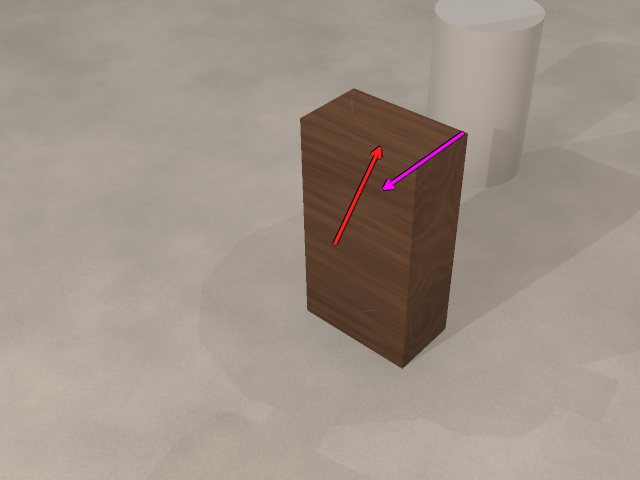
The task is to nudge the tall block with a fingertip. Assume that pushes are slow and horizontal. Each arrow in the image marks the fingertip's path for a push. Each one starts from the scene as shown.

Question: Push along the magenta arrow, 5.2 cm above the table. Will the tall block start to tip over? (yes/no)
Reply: yes

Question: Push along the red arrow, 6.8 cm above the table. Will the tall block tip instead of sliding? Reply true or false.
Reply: true
